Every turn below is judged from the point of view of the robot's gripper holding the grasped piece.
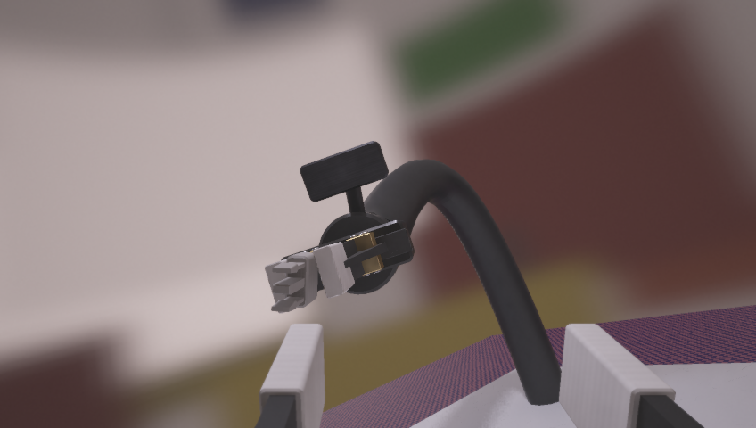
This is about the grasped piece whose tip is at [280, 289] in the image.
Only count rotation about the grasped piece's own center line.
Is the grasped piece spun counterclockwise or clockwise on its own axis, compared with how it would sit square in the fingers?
counterclockwise
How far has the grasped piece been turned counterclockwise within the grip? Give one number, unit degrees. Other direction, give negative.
20
